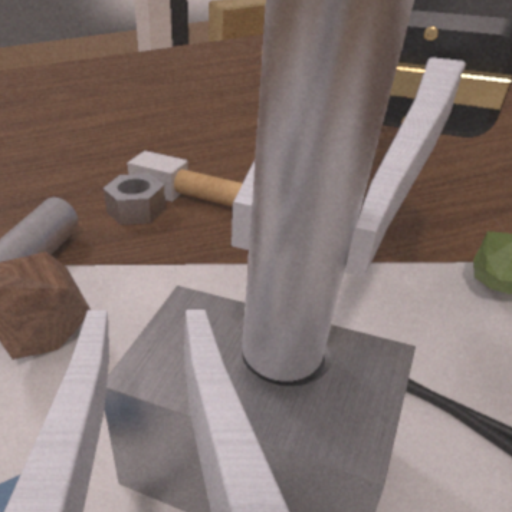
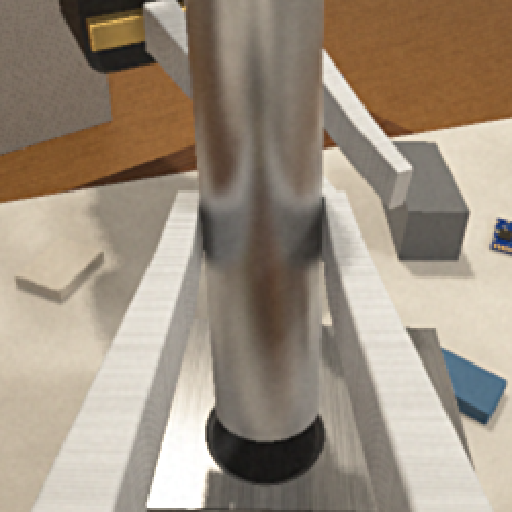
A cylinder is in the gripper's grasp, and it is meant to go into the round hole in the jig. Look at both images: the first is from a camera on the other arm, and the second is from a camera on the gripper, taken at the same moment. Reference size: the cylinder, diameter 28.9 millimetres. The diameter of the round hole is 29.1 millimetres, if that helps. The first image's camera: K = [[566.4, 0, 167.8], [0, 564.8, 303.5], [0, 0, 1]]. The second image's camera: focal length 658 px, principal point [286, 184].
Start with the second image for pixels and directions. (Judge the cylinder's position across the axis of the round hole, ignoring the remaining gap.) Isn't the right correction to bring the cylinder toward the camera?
Yes
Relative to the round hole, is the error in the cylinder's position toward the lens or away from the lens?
Away from the lens
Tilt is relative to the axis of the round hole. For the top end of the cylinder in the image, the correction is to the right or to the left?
right
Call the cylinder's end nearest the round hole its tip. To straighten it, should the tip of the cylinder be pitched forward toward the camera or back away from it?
The tip should be pitched back away from the camera.
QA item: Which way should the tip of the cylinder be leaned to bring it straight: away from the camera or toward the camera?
The tip should be leaned 9° away from the camera.
